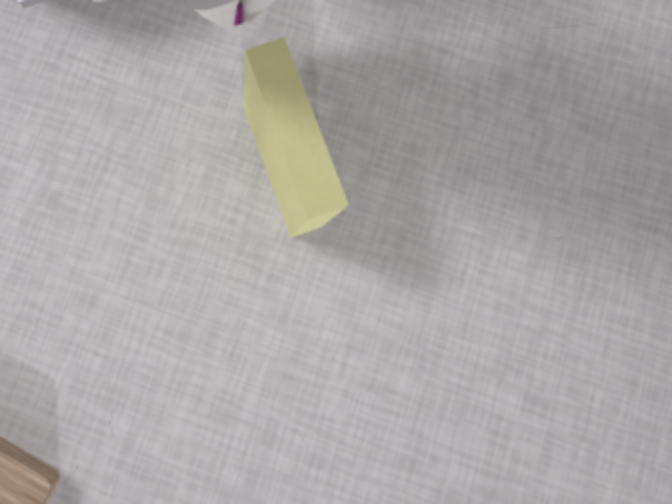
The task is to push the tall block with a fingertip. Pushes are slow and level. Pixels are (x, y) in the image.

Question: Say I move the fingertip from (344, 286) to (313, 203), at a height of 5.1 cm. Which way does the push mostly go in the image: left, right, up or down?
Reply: up

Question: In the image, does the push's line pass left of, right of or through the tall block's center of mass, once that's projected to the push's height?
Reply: Through it

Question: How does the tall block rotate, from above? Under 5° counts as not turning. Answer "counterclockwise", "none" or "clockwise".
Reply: none
